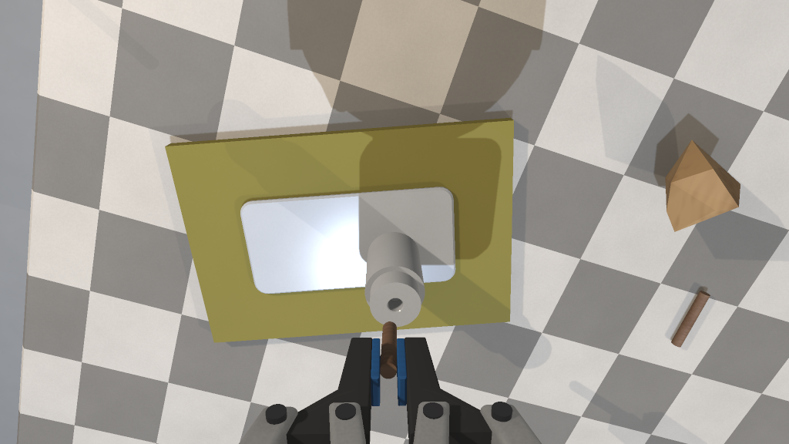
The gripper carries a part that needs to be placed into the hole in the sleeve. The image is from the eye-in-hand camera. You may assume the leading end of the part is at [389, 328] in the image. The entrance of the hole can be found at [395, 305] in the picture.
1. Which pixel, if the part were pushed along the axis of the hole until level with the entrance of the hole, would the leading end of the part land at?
[389, 301]
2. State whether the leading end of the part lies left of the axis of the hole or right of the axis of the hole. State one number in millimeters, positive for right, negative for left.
-2.1
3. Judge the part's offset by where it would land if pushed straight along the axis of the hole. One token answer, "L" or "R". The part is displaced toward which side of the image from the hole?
L
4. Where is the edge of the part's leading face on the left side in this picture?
[382, 328]
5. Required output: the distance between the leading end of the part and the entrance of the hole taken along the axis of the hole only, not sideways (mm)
16.3 mm
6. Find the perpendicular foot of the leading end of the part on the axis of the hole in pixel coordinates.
[396, 332]
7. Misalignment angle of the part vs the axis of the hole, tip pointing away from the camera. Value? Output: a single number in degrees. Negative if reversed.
12
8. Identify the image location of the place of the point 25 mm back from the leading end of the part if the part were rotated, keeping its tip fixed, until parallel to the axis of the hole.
[390, 380]
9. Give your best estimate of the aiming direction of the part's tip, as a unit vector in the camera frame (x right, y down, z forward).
[0.00, -0.18, 0.98]
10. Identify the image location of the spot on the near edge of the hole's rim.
[395, 298]
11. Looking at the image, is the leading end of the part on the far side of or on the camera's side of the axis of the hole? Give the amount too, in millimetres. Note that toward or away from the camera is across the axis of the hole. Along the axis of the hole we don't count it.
Camera's side, 1.6 mm
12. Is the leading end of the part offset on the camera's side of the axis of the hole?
Yes
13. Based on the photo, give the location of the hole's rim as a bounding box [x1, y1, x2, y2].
[387, 298, 403, 311]
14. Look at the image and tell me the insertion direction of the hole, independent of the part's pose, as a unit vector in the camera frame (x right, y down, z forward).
[-0.02, -0.38, 0.93]
